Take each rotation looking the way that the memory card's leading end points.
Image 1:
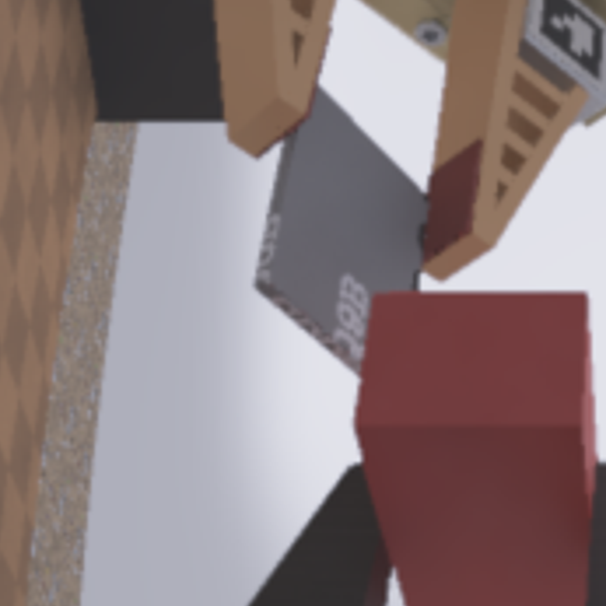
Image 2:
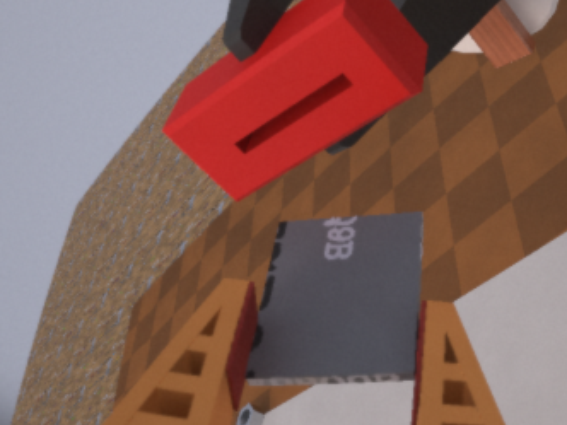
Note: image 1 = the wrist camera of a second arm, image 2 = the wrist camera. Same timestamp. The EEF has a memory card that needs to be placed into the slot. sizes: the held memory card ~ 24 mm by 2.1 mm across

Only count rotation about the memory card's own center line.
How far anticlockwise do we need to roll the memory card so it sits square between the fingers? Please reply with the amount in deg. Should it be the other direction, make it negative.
-12

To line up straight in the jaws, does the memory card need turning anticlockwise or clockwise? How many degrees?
Clockwise, 12°
